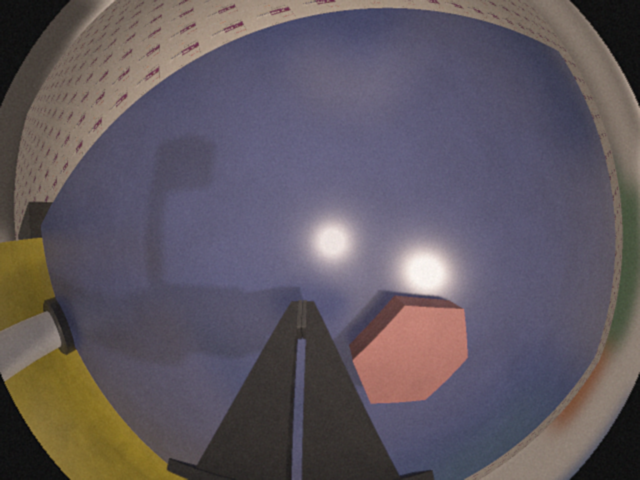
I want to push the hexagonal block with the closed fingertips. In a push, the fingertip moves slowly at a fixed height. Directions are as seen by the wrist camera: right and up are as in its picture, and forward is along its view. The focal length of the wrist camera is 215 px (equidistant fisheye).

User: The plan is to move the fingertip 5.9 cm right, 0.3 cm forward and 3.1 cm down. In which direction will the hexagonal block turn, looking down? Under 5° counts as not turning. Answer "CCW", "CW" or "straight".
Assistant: straight

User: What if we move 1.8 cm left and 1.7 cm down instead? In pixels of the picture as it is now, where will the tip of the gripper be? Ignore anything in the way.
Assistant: [273, 331]
